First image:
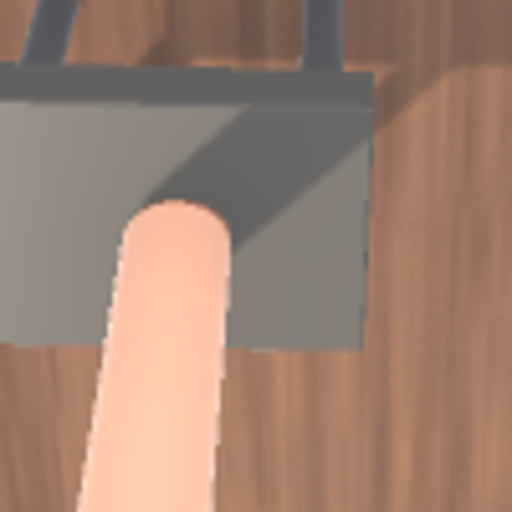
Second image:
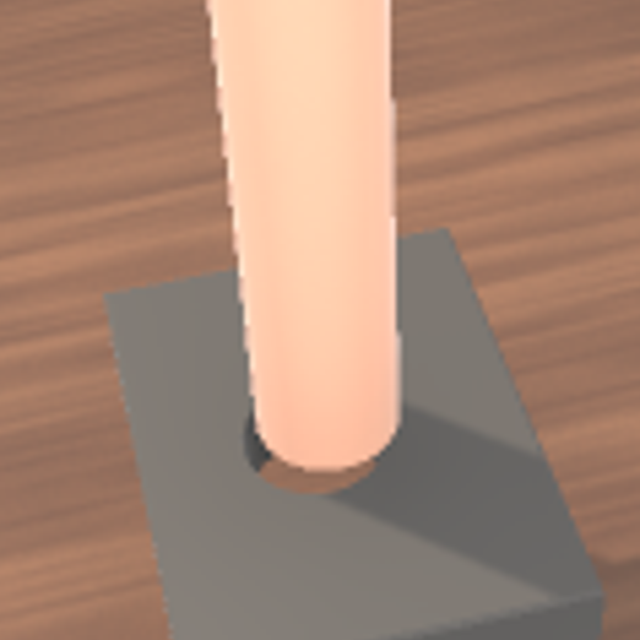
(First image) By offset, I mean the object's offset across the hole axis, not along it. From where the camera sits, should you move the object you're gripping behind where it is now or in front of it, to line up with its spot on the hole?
Behind
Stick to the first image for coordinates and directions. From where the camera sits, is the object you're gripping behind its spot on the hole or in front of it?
In front
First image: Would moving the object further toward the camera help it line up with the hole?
No
